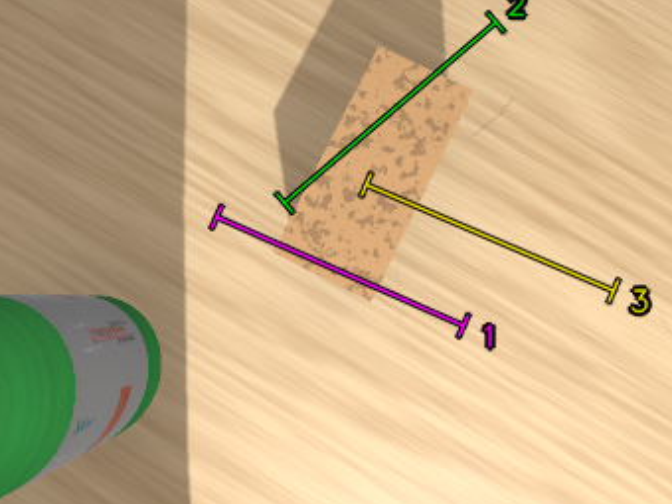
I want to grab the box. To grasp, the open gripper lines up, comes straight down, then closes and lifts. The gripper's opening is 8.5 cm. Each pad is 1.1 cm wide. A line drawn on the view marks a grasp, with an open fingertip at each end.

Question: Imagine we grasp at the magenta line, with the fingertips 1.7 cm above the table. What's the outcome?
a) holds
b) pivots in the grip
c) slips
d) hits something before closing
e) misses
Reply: a
